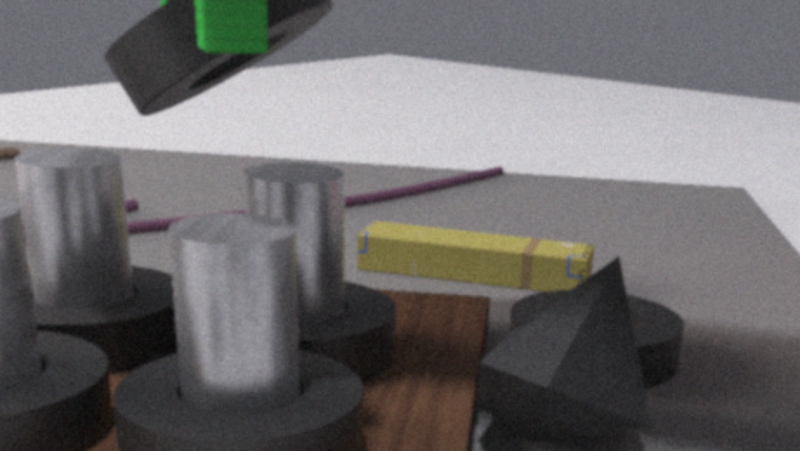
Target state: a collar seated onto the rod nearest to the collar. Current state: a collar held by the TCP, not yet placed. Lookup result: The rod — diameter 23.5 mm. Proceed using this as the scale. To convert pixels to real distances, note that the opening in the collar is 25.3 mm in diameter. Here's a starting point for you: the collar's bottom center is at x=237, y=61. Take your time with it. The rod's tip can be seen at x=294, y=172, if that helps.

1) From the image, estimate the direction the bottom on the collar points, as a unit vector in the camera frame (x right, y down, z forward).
[0.48, 0.83, 0.29]

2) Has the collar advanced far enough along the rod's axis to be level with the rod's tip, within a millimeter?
No

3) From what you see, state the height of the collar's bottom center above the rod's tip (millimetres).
24.9 mm

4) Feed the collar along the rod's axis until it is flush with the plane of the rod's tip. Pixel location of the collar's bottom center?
x=243, y=174

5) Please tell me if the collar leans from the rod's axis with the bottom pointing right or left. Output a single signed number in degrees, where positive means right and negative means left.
30

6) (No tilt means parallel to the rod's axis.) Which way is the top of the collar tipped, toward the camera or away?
away

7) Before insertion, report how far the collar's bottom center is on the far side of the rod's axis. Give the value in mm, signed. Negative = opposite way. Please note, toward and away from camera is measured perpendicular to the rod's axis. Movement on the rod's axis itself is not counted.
-3.2

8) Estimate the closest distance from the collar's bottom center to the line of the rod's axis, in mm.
12.1 mm
